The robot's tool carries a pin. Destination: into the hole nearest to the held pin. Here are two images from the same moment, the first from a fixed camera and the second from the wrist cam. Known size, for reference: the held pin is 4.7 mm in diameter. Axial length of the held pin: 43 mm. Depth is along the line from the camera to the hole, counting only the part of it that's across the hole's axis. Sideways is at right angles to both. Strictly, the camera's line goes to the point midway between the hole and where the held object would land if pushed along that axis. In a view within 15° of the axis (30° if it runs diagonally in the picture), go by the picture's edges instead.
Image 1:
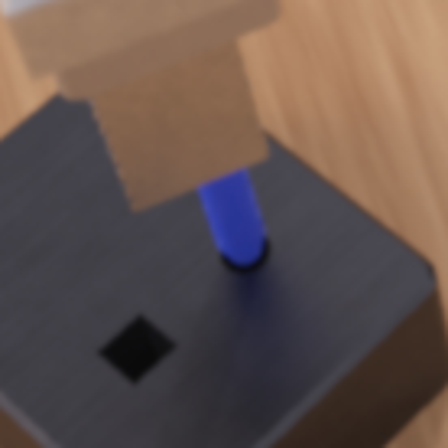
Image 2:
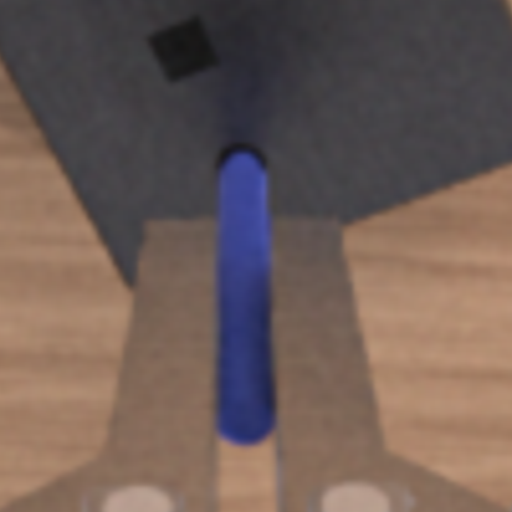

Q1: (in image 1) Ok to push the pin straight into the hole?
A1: Yes. It's lined up and straight, so guide it straight in.
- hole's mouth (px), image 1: [245, 251]
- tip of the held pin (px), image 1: [245, 249]
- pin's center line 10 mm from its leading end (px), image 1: [226, 193]
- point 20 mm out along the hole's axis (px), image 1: [207, 134]
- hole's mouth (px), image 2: [241, 165]
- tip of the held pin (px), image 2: [242, 166]
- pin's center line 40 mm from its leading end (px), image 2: [245, 404]
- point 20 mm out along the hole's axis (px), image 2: [242, 273]
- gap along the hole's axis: 0.0002 m
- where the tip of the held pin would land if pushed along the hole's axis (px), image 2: [242, 165]
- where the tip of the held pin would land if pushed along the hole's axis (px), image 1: [245, 250]
